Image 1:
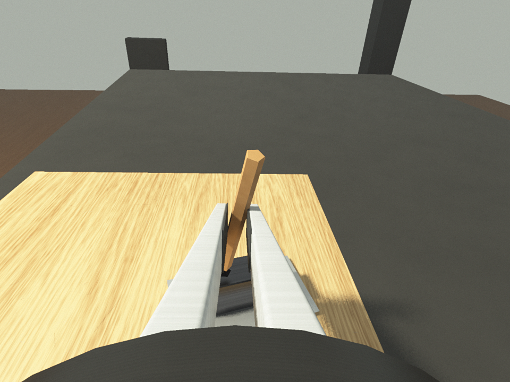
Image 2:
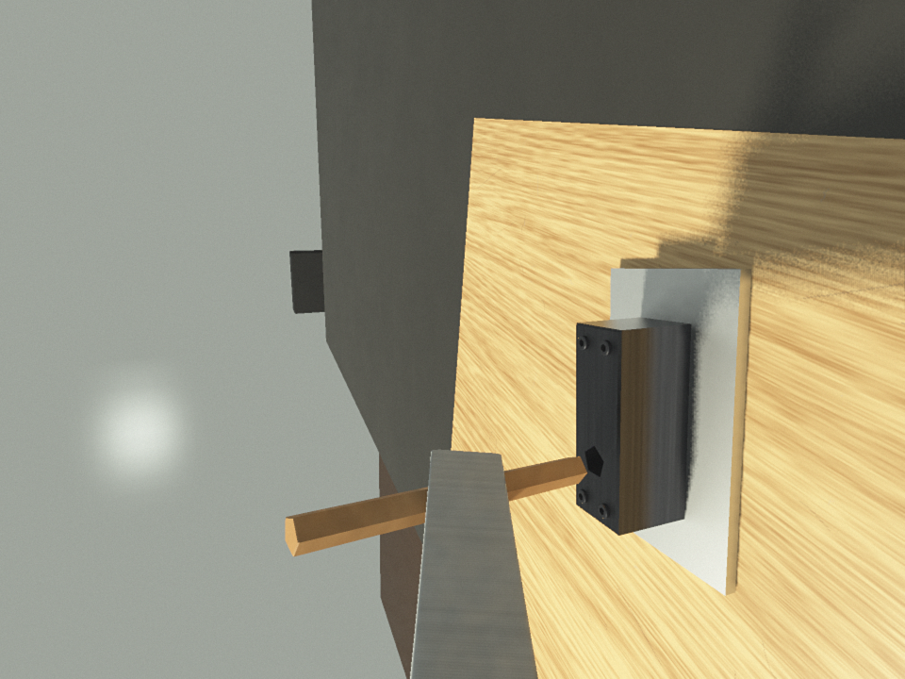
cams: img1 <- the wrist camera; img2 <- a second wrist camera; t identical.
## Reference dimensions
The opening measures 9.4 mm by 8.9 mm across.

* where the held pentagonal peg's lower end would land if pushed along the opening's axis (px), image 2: (599, 464)
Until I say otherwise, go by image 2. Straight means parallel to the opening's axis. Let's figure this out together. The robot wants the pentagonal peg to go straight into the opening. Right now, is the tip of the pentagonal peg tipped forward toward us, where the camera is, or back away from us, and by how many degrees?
Back away from us, 16 degrees.
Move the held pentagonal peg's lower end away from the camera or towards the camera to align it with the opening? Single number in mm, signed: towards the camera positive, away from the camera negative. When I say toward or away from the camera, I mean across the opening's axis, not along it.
-3
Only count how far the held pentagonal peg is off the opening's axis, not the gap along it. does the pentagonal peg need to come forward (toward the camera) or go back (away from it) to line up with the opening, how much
back, 3 mm
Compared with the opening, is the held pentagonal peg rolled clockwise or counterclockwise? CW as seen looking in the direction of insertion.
clockwise
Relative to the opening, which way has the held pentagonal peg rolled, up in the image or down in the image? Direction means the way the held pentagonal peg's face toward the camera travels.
down
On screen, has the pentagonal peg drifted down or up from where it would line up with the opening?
Down
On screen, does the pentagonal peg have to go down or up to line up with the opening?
Up
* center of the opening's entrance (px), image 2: (593, 461)
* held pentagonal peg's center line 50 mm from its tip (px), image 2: (434, 501)
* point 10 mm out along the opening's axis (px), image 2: (565, 466)
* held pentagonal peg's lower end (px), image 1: (224, 265)
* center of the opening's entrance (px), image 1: (223, 271)
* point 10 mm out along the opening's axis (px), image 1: (223, 259)
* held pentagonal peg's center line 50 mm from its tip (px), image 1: (239, 210)
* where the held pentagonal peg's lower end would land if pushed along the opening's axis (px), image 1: (224, 274)
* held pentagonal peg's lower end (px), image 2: (576, 468)
